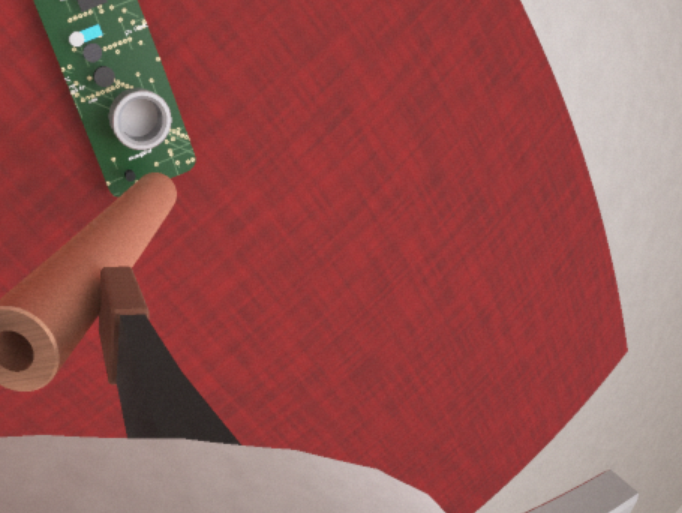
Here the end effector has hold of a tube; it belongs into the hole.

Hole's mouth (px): x=142, y=120
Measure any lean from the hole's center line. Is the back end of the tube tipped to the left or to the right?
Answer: left
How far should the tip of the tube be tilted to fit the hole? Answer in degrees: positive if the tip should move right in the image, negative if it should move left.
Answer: -21°
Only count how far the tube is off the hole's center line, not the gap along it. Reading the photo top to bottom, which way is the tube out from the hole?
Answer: Toward the bottom
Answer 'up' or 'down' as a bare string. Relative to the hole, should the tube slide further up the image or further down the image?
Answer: up
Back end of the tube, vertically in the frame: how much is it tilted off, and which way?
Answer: 3°, up
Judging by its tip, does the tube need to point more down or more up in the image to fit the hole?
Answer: up
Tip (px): x=155, y=193
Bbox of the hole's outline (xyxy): [120, 99, 163, 142]
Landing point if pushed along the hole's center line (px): x=151, y=187
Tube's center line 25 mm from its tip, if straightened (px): x=169, y=214
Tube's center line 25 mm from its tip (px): x=141, y=209
